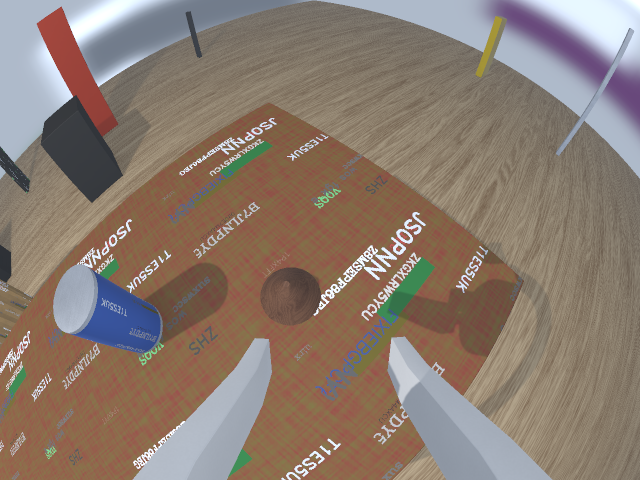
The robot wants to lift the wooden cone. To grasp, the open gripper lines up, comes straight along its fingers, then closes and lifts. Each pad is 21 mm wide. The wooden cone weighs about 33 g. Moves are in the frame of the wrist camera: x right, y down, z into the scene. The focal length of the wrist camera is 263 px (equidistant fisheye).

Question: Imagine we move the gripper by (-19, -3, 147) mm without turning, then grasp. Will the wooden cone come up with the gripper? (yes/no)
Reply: no

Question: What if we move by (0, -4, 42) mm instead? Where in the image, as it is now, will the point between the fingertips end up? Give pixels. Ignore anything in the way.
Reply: (328, 324)

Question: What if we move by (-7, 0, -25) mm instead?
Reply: (315, 382)

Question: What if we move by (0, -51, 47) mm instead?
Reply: (328, 254)

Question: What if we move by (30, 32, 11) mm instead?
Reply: (378, 393)

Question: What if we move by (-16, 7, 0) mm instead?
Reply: (300, 369)

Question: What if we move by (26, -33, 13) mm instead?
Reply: (377, 290)

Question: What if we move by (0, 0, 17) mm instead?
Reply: (329, 345)

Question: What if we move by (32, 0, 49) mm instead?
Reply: (373, 326)
